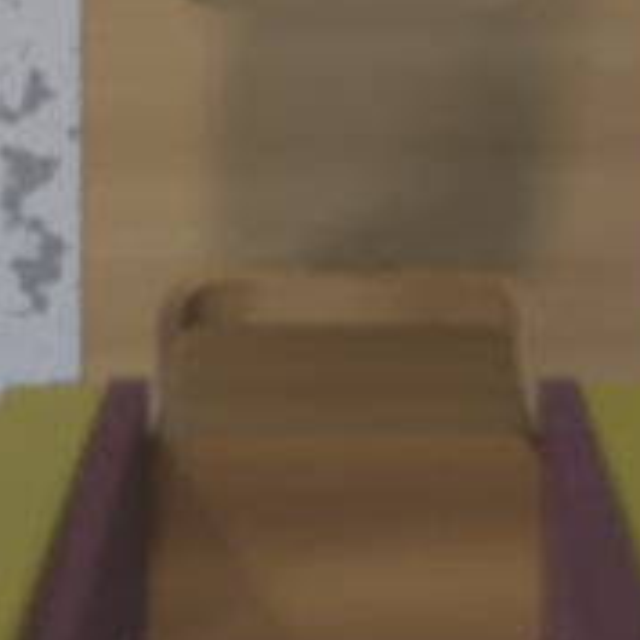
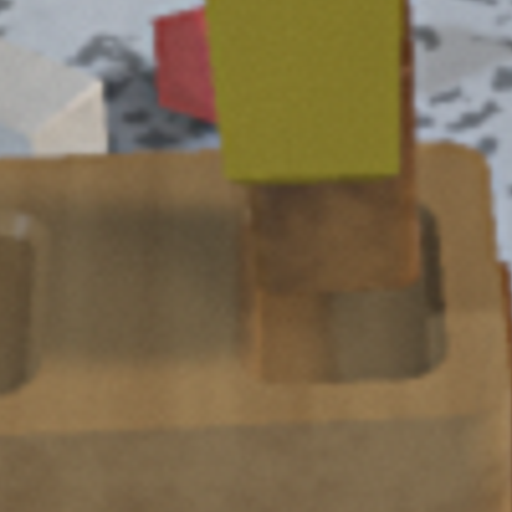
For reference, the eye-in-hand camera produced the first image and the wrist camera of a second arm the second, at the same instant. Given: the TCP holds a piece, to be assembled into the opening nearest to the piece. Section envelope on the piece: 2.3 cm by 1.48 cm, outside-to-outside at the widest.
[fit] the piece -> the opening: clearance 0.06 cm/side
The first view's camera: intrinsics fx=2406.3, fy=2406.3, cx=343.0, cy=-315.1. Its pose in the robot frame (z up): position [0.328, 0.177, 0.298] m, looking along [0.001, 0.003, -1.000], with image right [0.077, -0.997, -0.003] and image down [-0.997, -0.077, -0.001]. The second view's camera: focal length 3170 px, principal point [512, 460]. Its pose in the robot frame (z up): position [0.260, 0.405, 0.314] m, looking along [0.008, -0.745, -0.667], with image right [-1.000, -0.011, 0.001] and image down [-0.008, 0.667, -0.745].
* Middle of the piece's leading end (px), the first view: [343, 432]
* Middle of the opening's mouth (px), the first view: [350, 397]
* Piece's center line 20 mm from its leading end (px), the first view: [343, 538]
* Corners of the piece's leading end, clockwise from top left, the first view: [171, 322], [515, 322], [515, 543], [171, 543]
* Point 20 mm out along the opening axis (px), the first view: [350, 491]
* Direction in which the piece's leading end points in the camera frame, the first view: [0.00, 0.00, 1.00]
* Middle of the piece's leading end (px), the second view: [334, 214]
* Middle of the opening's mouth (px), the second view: [340, 288]
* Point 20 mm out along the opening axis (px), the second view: [333, 113]
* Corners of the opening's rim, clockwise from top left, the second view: [254, 213], [420, 206], [432, 368], [256, 375]
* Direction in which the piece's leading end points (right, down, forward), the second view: [0.00, 0.75, 0.67]
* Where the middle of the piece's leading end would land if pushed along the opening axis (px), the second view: [338, 291]
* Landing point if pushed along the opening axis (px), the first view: [343, 393]

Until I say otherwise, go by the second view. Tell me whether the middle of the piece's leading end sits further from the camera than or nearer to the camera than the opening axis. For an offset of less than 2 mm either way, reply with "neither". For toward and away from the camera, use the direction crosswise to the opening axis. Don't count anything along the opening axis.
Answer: neither

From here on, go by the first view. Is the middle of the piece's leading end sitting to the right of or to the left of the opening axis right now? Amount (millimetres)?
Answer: Left, 0.5 mm

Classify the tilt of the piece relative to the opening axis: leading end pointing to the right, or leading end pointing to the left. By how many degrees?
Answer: Left, 0.2 degrees
